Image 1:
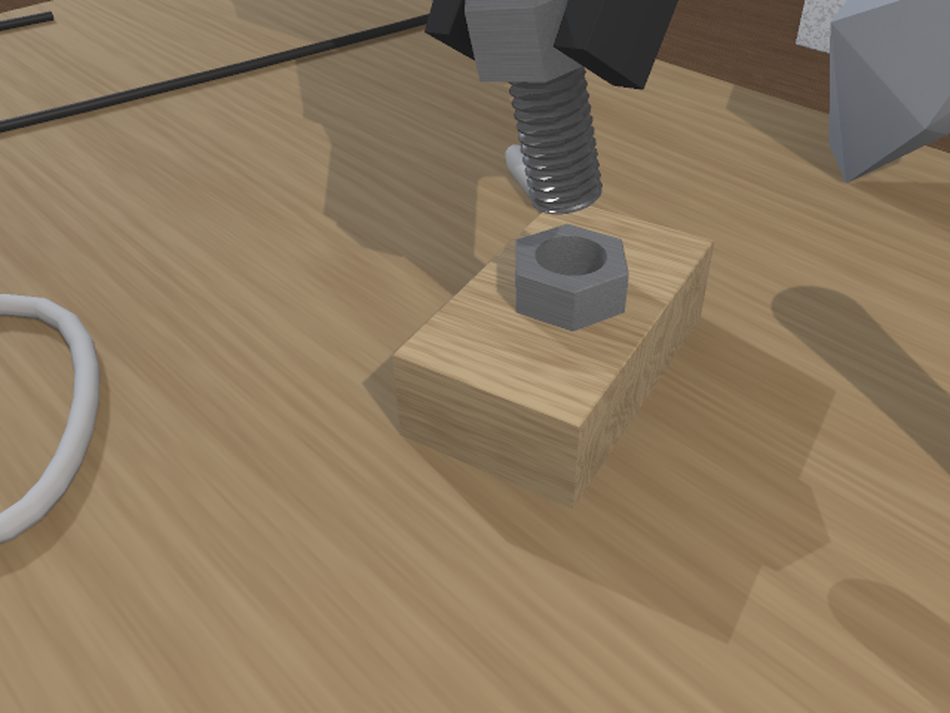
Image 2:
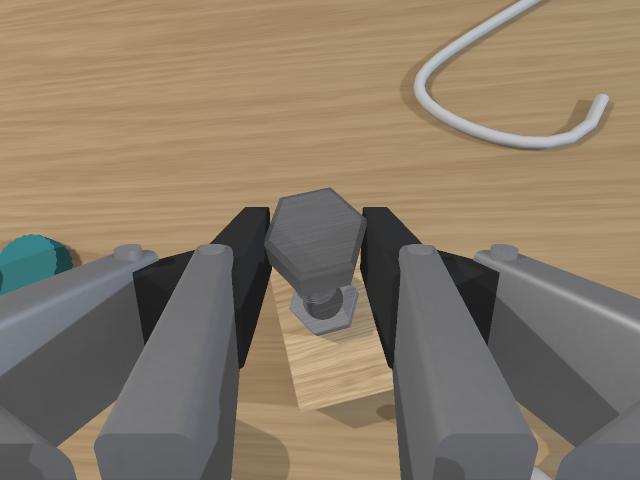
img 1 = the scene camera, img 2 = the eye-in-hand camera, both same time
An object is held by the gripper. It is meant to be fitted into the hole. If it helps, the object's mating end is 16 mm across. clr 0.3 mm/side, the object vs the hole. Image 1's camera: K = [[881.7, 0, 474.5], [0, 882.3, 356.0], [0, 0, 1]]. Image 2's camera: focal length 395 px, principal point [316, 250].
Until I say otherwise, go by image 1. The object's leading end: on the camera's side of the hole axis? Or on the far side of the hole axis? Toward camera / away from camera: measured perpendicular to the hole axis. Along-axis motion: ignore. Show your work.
Image 1: tip at [567, 197], hole at [570, 255]
Image 2: tip at [316, 284], hole at [322, 299]
Let g be the gap along the axis, d the offset away from image 1's camera, and s the offset to the right in image 1
s ≈ -1.6 mm
In image 1 it looks 12.5 mm out along the axis: 0.84 g + 0.54 d = 12.5
In image 2 it looks 5.6 mm out along the axis: 0.22 g - 0.98 d + 0.05 s = 5.6
Solving: g = 16.3 mm, d = -2.1 mm
=> Camera's side

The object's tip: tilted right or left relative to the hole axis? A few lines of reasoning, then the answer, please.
Tip at [567, 197]
30 mm back along its center line: [543, 62]
If it were straight, that would be at [574, 61]
The difference has a component of 30.5 px left
At about 5.11 px/mm, that's 30.5 / 5.11 = 6.0 mm
Its rear end leans asin(6.0 / 30) = 12° that way, so its tip points right
=> Right
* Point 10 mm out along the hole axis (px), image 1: [573, 217]
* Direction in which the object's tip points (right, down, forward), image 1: [0.21, 0.77, 0.60]
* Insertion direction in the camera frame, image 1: [0.02, 0.77, 0.64]
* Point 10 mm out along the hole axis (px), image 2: [318, 294]
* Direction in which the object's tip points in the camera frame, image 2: [0.00, 0.39, 0.92]
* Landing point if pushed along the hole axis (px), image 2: [322, 292]
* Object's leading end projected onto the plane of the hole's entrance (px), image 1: [563, 260]
